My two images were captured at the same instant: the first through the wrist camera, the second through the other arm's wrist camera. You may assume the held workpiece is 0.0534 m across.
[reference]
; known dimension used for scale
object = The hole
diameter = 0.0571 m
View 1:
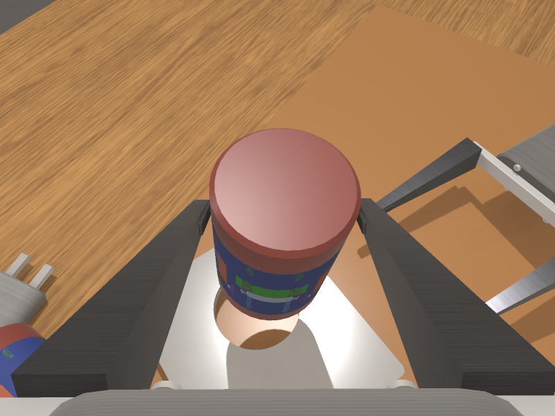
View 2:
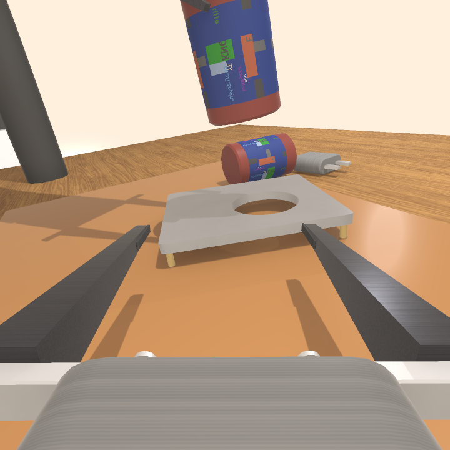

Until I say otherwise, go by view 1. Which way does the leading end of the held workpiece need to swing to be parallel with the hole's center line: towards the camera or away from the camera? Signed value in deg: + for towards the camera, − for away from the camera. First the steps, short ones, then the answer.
If it were straight, the held workpiece would be seen about 24° from end-on
It's seen about 21° from end-on
Its tail end leans 24 - 21 = 3° towards the camera, so its leading end points away from the camera
Answer: 3

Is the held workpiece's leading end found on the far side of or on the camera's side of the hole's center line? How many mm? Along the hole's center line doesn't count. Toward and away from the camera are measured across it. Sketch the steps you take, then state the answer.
View 1: leading end at (270,269), hole at (256,305)
View 2: leading end at (244,116), hole at (264,202)
Let g be the gap along the axis, d the offset away from view 1's camera, and s the offset to the right in view 1
s ≈ 10.0 mm
In view 1 it looks 16.7 mm out along the axis: 0.34 g + 0.94 d - 0.05 s = 16.7
In view 2 it looks 64.3 mm out along the axis: 0.94 g - 0.09 d - 0.33 s = 64.3
Solving: g = 71.2 mm, d = -7.5 mm
Answer: 7.5 mm to the camera's side

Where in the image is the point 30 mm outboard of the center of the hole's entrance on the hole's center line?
(253,288)

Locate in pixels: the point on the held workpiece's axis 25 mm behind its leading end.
(273,249)

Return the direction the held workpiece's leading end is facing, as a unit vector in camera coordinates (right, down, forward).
[-0.09, 0.48, 0.87]

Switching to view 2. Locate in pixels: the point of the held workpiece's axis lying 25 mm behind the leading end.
(238,79)

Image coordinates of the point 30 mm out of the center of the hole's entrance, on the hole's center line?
(262,167)

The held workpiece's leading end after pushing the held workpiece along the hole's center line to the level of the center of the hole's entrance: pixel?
(252,206)

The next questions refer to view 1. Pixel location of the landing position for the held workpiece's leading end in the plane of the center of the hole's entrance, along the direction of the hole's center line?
(273,314)
